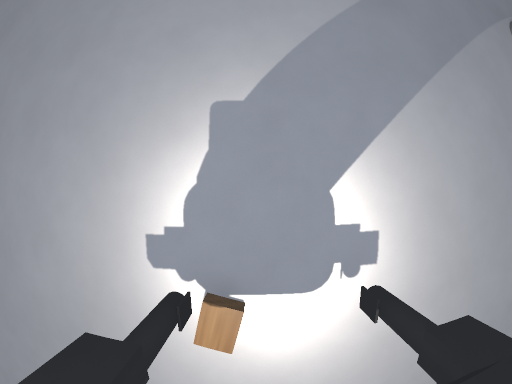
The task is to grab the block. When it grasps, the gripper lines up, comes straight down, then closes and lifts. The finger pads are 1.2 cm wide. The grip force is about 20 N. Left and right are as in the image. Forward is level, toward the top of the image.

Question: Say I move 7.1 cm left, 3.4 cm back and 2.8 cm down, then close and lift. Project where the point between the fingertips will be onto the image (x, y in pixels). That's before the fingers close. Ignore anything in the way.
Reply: (165, 327)

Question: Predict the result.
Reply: A finger hits the block on the way in.

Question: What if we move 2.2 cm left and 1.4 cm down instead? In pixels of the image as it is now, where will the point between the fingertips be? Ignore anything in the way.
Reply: (235, 293)

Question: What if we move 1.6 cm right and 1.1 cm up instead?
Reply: (313, 311)

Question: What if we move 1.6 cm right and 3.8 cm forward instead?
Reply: (312, 229)

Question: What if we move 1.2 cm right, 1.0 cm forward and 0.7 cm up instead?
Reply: (305, 289)

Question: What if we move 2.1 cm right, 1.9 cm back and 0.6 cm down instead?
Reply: (314, 328)
